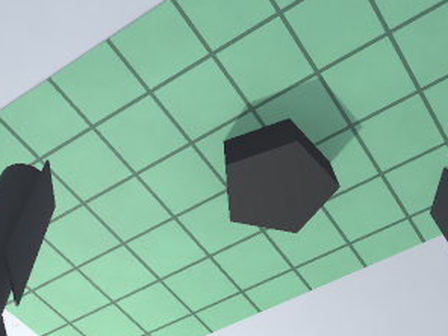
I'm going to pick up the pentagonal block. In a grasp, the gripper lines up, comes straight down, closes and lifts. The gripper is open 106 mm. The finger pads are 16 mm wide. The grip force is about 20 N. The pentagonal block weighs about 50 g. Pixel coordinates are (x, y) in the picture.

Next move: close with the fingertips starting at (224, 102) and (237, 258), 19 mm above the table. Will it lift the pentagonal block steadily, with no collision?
Yes
